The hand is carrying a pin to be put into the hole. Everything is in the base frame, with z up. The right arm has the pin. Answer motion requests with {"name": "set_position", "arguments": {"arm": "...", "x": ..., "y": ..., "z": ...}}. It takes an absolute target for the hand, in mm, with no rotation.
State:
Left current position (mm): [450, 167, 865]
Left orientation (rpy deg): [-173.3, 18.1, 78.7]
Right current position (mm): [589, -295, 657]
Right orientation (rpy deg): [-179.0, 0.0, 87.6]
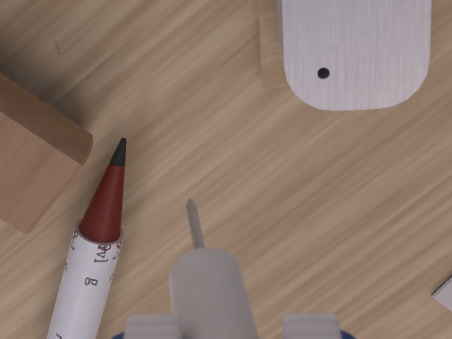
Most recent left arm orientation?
[-173.3, 18.1, 78.7]
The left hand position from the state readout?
[450, 167, 865]
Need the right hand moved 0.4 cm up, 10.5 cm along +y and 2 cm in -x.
{"name": "set_position", "arguments": {"arm": "right", "x": 569, "y": -190, "z": 661}}
